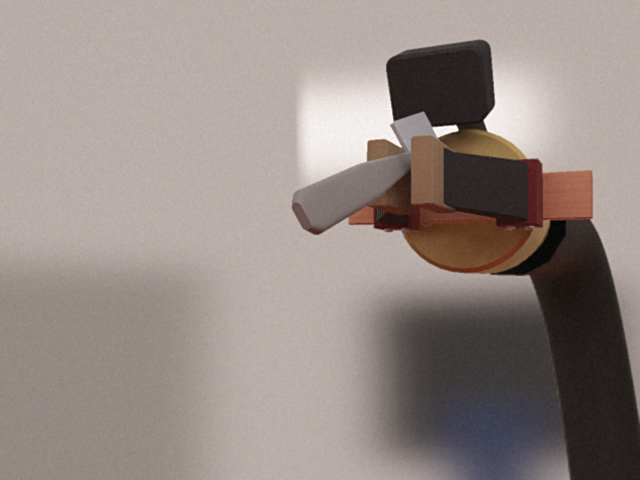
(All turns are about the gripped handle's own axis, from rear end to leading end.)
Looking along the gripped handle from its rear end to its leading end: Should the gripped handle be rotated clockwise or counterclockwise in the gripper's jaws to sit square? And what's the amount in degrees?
24 degrees counterclockwise
